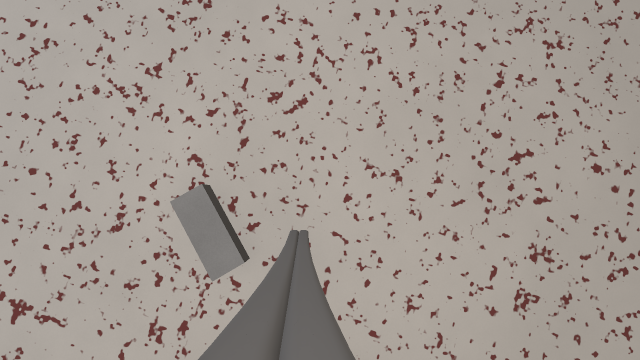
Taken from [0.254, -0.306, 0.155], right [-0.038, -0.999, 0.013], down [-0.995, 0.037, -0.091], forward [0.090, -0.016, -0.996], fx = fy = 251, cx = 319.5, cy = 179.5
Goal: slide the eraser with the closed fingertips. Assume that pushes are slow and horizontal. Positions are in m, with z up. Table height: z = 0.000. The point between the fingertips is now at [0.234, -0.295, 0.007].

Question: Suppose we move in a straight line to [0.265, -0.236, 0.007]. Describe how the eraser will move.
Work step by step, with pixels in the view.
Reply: The push goes from [299, 237] to [197, 188].
In the view, it goes mostly left.
The center of mass is at [211, 230].
The push's line passes above the center of mass.
Pushing left, above the center of mass, turns it counterclockwise.
Answer: It slides, and turns counterclockwise by about 20° (seen from above).
